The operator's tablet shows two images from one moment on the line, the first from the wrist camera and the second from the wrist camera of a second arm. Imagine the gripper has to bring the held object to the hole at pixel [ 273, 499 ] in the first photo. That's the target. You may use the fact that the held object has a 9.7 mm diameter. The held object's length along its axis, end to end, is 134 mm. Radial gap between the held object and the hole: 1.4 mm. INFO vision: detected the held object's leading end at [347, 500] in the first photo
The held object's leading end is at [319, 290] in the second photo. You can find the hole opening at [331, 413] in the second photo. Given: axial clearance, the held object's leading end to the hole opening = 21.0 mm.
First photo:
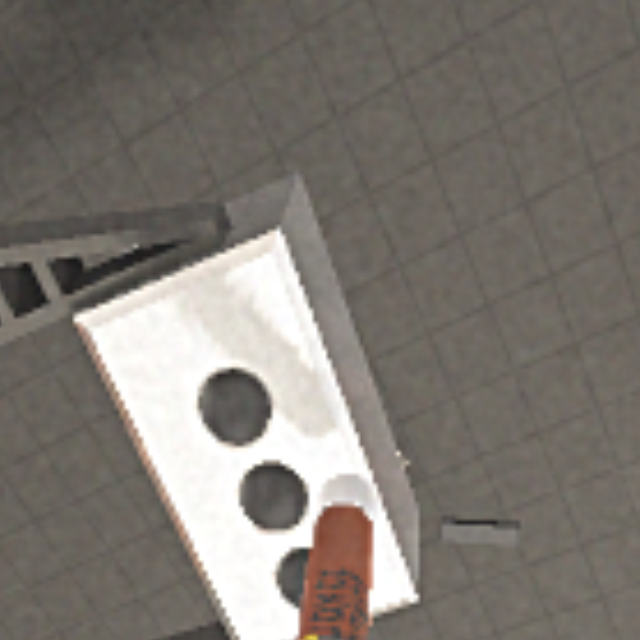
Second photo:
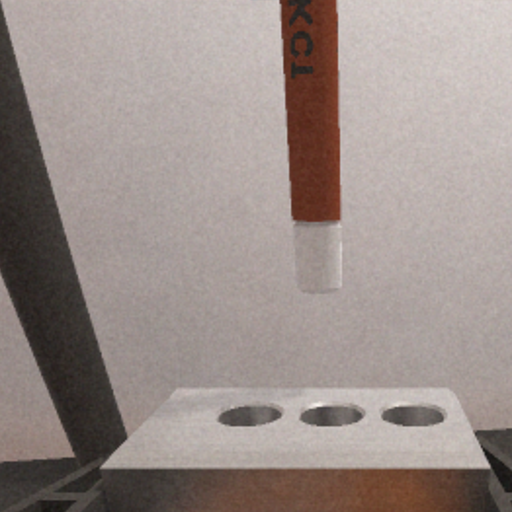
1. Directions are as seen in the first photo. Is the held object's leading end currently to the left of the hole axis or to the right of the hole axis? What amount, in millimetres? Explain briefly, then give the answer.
Leading end at [347, 500], hole at [273, 499]
Gap along the axis ≈ 21.0 mm
Pushed straight in, it lands at [352, 452]
Its miss has a component of 70.8 px to the right
Scale that way ≈ 5.73 px/mm
Offset = 70.8 / 5.73 = 12.4 mm
Answer: right, 12.4 mm

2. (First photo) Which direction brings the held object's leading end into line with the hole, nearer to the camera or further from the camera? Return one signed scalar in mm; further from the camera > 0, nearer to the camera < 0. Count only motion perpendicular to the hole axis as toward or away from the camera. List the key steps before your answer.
The first photo: leading end at [347, 500], hole at [273, 499]
The second photo: leading end at [319, 290], hole at [331, 413]
Let g be the gap along the axis, d the offset away from the first photo's camera, and s the offset to the right in the first photo
s ≈ 12.3 mm
In the first photo it looks -3.1 mm out along the axis: 0.38 g + 0.92 d - 0.06 s = -3.1
In the second photo it looks 25.6 mm out along the axis: 0.93 g - 0.21 d + 0.29 s = 25.6
Solving: g = 21.1 mm, d = -11.3 mm
Answer: +11.3
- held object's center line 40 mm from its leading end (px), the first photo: [335, 615]
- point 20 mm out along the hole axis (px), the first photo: [262, 547]
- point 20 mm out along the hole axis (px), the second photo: [328, 310]
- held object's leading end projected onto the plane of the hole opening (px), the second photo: [322, 387]

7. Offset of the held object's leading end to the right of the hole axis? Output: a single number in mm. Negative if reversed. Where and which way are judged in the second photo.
-1.6
